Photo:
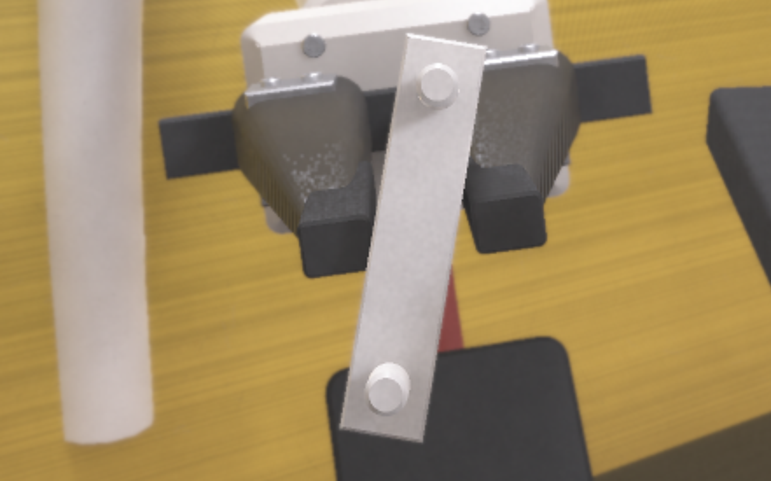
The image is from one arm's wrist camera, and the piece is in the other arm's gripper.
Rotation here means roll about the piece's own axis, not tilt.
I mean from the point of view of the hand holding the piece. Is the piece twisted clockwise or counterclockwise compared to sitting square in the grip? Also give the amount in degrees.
counterclockwise, 17°
